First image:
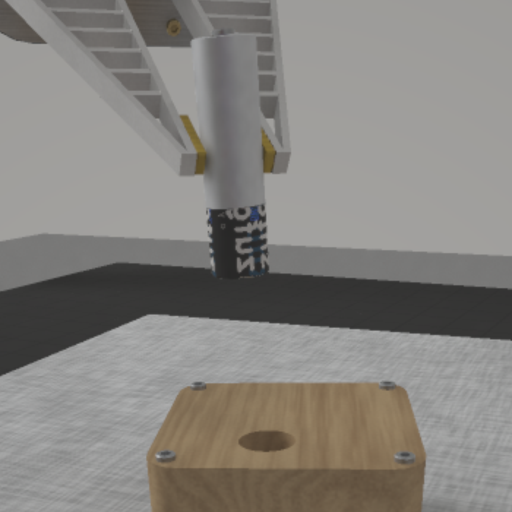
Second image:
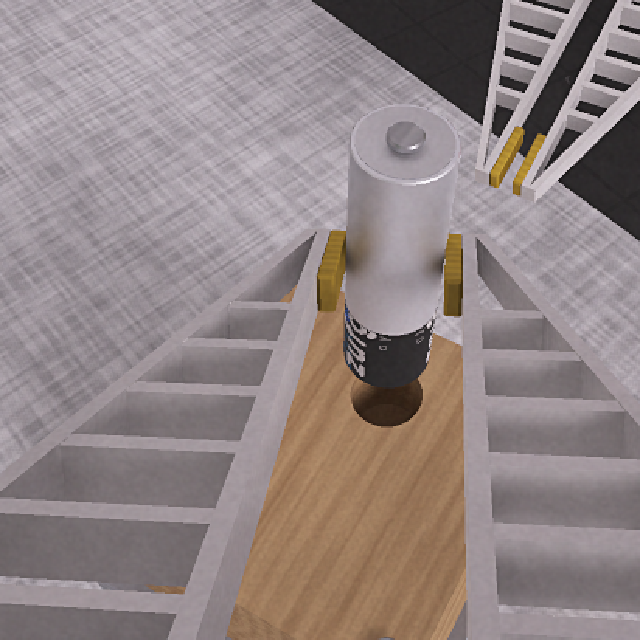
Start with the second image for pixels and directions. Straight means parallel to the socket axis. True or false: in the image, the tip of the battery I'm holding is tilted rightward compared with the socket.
False
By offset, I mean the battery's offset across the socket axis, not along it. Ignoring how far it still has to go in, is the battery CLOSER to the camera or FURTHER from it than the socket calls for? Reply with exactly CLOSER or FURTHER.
CLOSER
